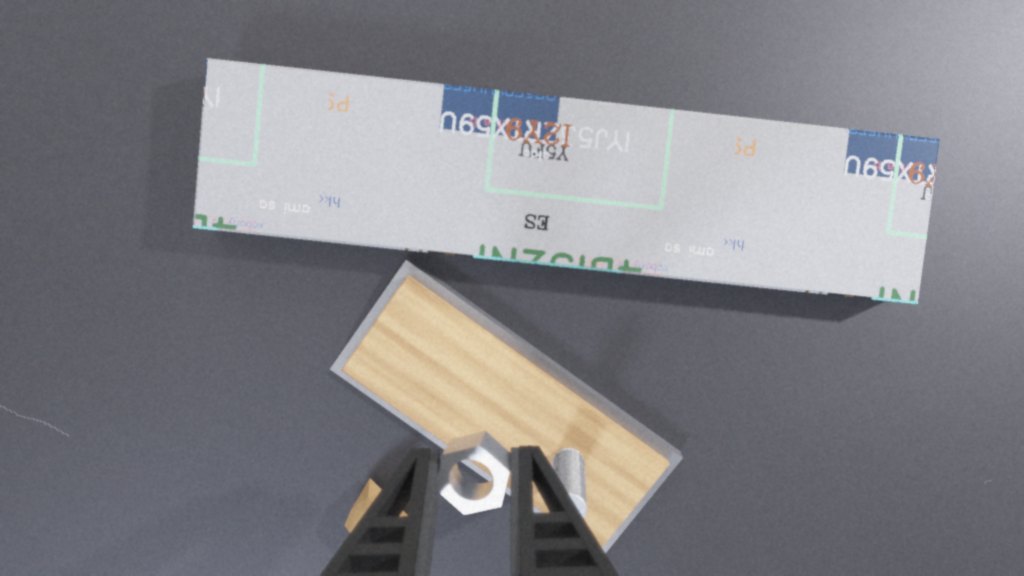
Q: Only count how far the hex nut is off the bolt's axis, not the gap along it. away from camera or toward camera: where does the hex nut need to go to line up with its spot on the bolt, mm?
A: away from camera, 12.7 mm
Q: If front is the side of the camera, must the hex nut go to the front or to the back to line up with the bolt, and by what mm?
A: To the back, 12.7 mm.
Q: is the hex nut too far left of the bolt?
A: yes
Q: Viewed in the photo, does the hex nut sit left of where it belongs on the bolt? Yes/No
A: Yes
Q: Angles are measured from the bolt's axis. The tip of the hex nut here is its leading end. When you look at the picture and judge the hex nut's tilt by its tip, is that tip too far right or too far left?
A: The tip is too far right.
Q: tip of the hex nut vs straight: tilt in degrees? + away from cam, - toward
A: -6°
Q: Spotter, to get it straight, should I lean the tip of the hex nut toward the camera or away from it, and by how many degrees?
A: Away from the camera, 6°
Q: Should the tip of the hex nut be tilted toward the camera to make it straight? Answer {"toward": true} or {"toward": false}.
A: {"toward": false}
